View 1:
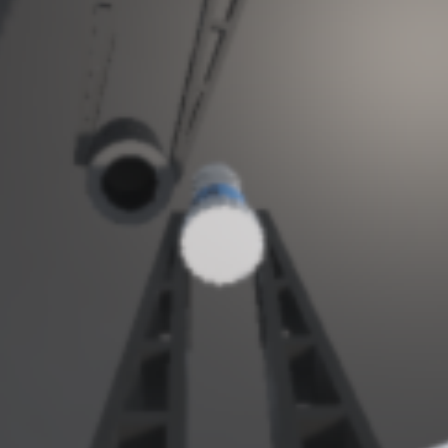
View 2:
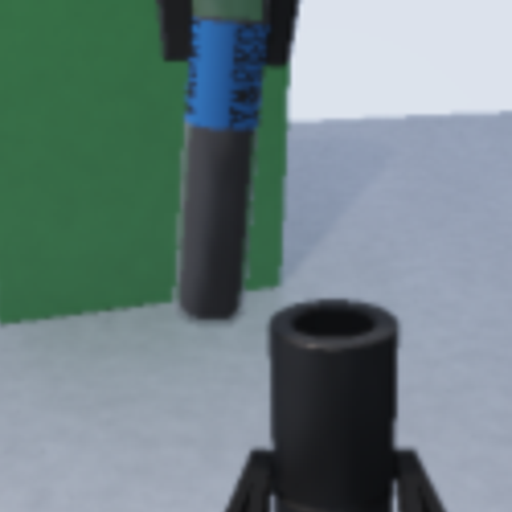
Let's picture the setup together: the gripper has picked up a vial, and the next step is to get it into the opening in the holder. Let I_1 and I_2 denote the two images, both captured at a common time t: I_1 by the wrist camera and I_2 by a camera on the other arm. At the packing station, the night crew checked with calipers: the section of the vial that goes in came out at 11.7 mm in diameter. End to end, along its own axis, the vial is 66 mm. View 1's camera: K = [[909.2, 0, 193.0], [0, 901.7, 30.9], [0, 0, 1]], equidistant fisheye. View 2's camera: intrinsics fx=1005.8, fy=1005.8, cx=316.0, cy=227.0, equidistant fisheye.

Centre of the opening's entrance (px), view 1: (130, 183)
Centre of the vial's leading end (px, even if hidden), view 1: (215, 185)
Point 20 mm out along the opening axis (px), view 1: (132, 197)
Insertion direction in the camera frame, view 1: [-0.09, 0.00, 1.00]
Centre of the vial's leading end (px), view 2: (208, 314)
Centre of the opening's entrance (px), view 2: (333, 321)
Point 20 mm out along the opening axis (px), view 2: (333, 208)
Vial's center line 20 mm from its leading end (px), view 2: (216, 198)
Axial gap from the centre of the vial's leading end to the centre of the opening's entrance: 2.9 mm
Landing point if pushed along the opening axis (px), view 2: (209, 331)
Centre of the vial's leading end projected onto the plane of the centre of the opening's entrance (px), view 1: (214, 183)
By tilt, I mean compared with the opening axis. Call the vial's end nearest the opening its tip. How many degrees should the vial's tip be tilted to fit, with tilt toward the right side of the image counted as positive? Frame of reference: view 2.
5.7°
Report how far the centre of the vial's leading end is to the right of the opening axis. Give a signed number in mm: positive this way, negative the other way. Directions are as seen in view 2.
-21.0
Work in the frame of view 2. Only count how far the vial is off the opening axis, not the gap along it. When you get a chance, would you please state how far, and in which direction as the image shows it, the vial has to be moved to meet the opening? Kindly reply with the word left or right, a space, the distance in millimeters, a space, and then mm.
right 21.0 mm
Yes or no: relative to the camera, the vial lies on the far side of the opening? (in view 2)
No
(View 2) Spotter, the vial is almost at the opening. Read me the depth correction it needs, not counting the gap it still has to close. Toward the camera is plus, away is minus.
-3.2 mm
